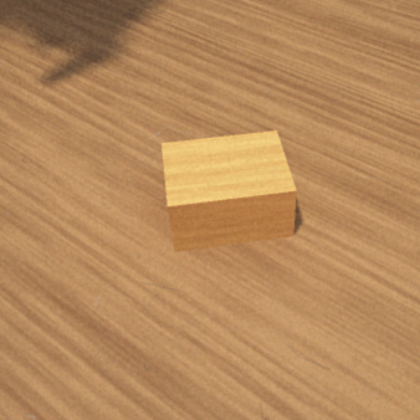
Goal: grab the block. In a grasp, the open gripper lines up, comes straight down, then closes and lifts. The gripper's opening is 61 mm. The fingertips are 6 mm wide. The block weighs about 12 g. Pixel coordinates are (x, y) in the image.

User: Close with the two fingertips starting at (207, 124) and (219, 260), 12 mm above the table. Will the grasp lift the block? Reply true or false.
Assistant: true
